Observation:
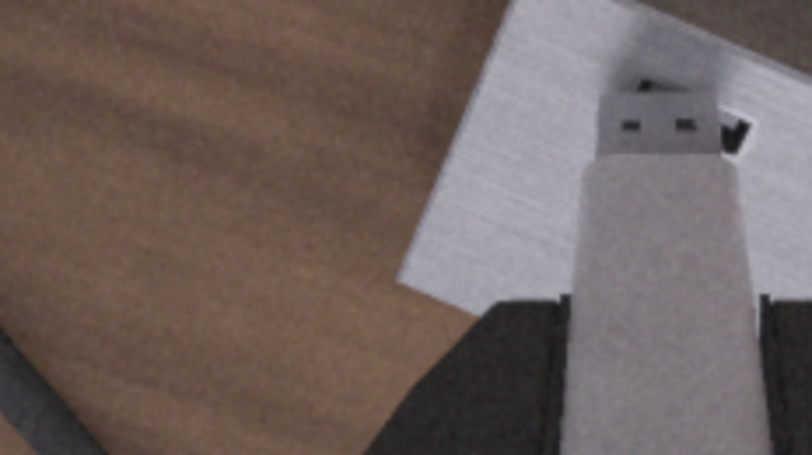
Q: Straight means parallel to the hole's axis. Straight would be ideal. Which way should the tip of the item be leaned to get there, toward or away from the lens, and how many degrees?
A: Toward the lens, 5°

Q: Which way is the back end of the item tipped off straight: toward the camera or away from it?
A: The back end is tipped toward the camera.

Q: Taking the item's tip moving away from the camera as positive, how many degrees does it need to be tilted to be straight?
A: -5°

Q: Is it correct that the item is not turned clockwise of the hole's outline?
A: Yes

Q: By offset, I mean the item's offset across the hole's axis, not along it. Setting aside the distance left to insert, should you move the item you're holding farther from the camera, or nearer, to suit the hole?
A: Farther

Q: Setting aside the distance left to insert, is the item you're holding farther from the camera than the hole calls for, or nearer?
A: Nearer

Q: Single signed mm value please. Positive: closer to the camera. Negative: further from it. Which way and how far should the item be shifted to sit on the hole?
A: -0.8

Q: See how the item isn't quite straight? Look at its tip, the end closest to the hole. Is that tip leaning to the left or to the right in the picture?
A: Left

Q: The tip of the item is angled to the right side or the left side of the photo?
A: It is angled to the left side.

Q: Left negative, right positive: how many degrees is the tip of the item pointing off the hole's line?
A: -9°

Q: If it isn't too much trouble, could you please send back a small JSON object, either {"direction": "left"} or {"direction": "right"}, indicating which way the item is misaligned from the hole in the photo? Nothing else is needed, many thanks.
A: {"direction": "left"}

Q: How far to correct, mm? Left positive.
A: -3.3 mm
